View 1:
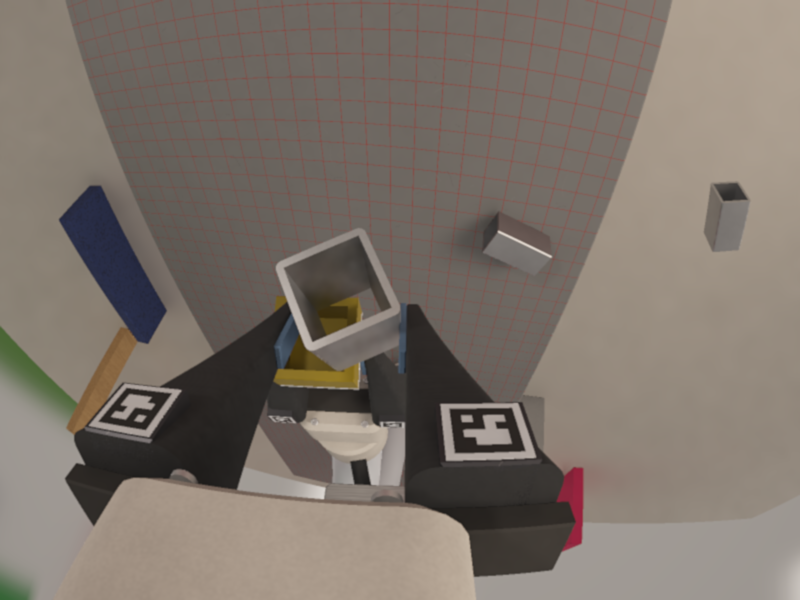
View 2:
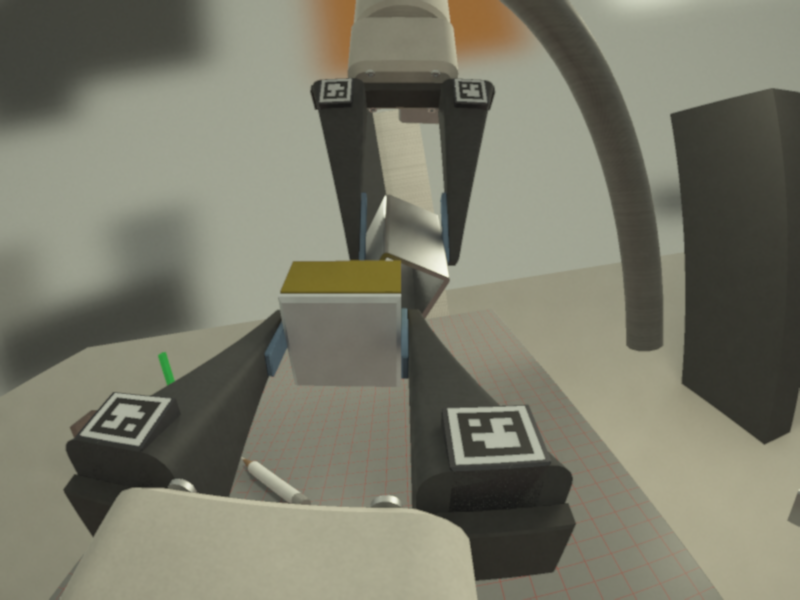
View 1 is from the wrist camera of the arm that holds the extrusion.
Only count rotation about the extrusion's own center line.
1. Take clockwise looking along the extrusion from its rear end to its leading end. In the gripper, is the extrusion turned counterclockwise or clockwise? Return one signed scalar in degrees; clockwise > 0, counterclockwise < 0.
-25
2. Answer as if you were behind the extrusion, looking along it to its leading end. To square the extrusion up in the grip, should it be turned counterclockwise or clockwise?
Clockwise
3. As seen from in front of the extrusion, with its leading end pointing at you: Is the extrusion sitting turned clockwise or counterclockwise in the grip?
Clockwise
